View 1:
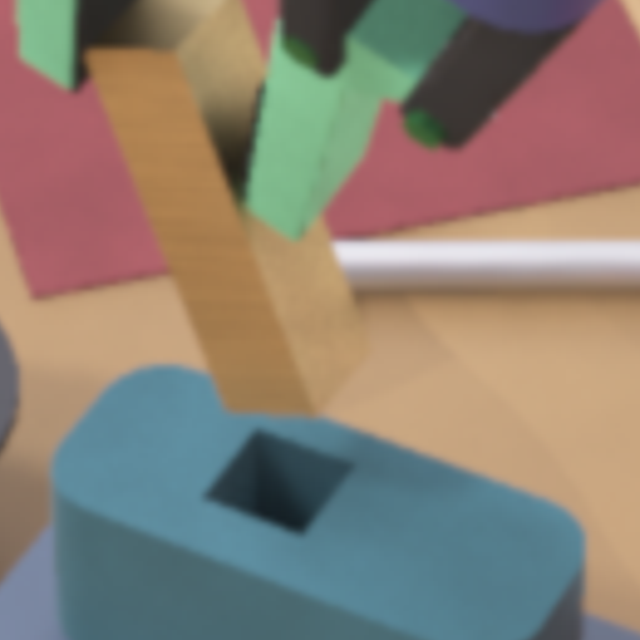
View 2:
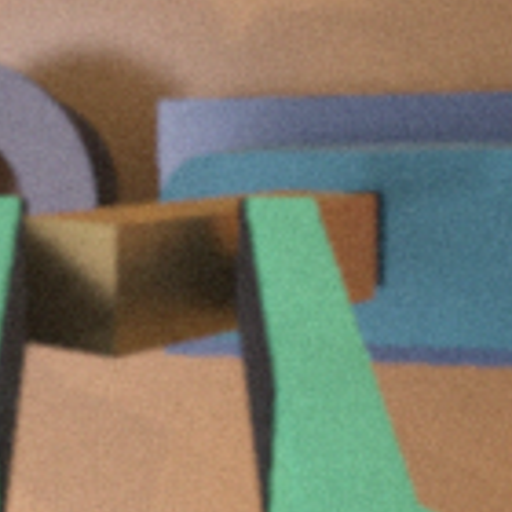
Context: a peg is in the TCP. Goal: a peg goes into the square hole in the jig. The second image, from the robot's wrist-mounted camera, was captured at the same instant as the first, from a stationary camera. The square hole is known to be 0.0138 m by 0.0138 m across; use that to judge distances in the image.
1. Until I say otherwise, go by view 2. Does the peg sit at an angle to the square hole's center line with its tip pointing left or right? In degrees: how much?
Right, 21.3°
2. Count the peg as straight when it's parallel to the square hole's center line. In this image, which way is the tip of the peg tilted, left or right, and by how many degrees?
Right, 21.3 degrees
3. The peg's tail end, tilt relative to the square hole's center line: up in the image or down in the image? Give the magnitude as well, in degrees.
Up, 0.3°
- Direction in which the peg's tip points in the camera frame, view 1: [0.30, 0.85, 0.43]
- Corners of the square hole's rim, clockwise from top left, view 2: (289, 191), (384, 191), (386, 287), (291, 286)
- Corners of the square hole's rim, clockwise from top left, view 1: (256, 427), (355, 464), (302, 536), (201, 497)
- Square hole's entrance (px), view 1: (279, 481)
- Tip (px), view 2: (330, 243)
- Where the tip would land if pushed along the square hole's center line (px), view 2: (351, 230)
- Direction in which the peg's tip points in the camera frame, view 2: [0.64, -0.03, 0.77]
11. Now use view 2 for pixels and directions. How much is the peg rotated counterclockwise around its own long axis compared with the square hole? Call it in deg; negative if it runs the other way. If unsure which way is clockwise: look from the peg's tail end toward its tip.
-1.5
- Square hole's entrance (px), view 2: (337, 239)
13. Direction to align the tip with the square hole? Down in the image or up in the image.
Down
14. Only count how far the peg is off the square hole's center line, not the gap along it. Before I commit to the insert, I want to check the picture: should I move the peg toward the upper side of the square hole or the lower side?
Move it toward the lower side in the picture.
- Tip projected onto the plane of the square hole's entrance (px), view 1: (299, 480)
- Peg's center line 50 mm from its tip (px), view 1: (161, 25)
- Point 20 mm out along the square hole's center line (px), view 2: (309, 256)
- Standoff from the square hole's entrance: 16.4 mm
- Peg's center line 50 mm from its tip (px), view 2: (71, 285)
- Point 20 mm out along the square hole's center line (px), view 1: (278, 359)
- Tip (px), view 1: (299, 381)
